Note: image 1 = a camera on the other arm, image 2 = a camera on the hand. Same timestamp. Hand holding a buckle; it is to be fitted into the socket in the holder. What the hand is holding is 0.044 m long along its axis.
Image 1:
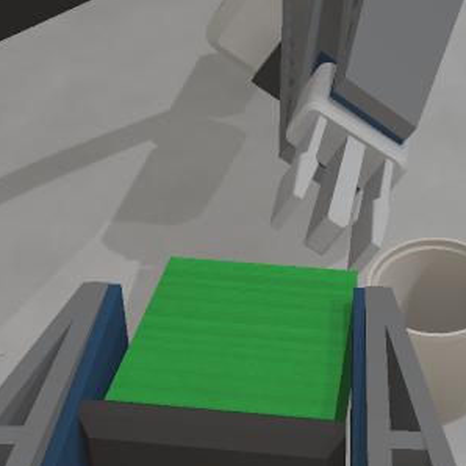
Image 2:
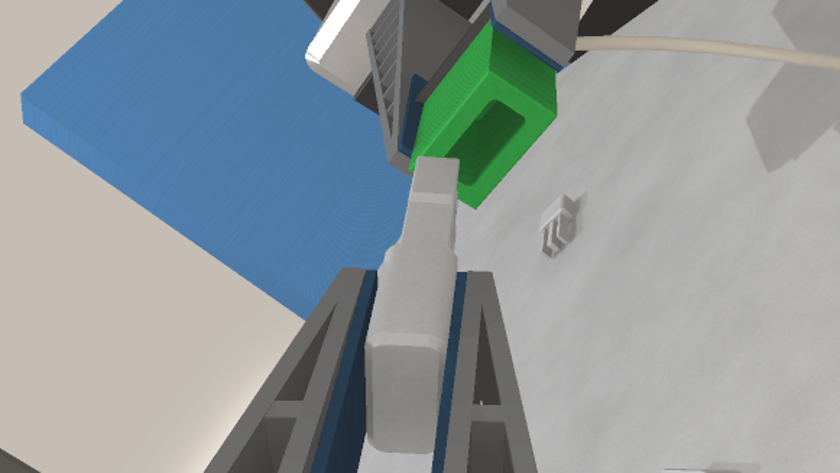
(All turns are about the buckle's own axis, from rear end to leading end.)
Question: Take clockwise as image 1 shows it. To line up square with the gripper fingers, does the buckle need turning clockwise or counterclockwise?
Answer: clockwise
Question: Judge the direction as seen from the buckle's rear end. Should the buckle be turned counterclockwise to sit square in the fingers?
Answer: yes
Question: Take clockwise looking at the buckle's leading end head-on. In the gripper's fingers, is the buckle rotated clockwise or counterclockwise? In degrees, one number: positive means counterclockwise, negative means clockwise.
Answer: 3
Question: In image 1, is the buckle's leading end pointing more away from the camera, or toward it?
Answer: toward
